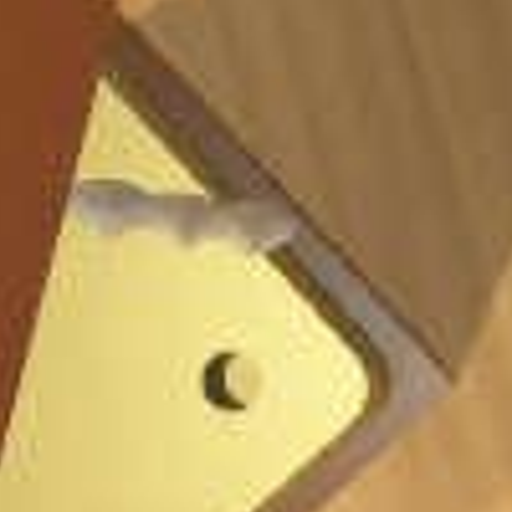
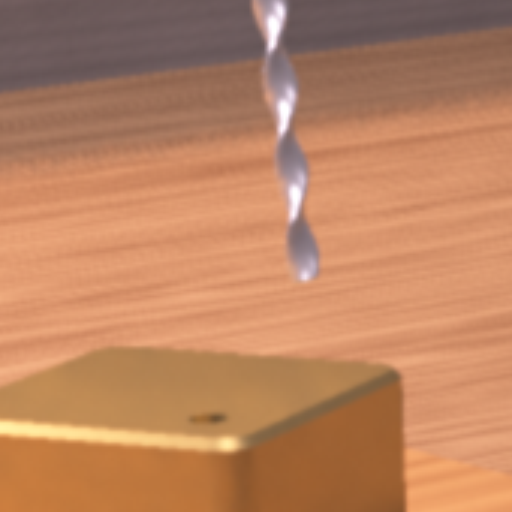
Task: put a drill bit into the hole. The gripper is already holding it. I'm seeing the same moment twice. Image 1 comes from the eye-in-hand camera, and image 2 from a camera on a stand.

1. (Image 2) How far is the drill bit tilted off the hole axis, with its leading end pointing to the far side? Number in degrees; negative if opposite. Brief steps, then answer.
If it were straight, the drill bit would be seen about 79° from end-on
It's seen about 98° from end-on
Its back end leans 98 - 79 = 19° to the far side, so its leading end points to the near side
So: -19
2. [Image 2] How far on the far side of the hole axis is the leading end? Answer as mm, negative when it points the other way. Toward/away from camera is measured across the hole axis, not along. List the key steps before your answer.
Leading end at (305, 280), hole at (209, 418)
Gap along the axis ≈ 15.9 mm
Pushed straight in, it lands at (310, 415)
Its miss has a component of 1.8 px to the near side
Scale that way ≈ 1.91 px/mm
Offset = 1.8 / 1.91 = 0.9 mm
So: -0.9
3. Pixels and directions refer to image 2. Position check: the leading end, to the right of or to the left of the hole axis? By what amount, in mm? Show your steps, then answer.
Leading end at (305, 280), hole at (209, 418)
Gap along the axis ≈ 15.9 mm
Pushed straight in, it lands at (310, 415)
Its miss has a component of 100.8 px right
Scale that way ≈ 8.65 px/mm
Offset = 100.8 / 8.65 = 11.7 mm
So: right, 11.7 mm
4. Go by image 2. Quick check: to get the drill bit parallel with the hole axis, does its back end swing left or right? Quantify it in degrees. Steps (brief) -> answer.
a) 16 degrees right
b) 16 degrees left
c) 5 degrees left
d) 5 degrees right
Leading end at (305, 280)
30 mm back along its center line: (273, 28)
If it were straight, that would be at (296, 23)
The difference has a component of 22.9 px left
At about 8.63 px/mm, that's 22.9 / 8.63 = 2.7 mm
Its back end leans asin(2.7 / 30) = 5° that way, so its leading end points right
So: d
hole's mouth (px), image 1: (231, 381)
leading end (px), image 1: (272, 234)
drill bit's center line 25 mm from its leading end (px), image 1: (99, 210)
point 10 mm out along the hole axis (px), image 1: (216, 383)
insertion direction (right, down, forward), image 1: [0.12, 0.01, 0.99]
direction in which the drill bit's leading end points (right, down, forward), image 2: [0.14, 0.96, -0.24]
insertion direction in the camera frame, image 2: [0.03, 1.00, 0.08]
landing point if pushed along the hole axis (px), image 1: (290, 243)
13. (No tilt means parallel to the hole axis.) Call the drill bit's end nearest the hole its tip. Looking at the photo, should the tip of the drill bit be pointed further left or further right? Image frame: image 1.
It should be pointed further left.
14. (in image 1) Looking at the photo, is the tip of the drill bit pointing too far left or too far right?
It's pointing too far right.
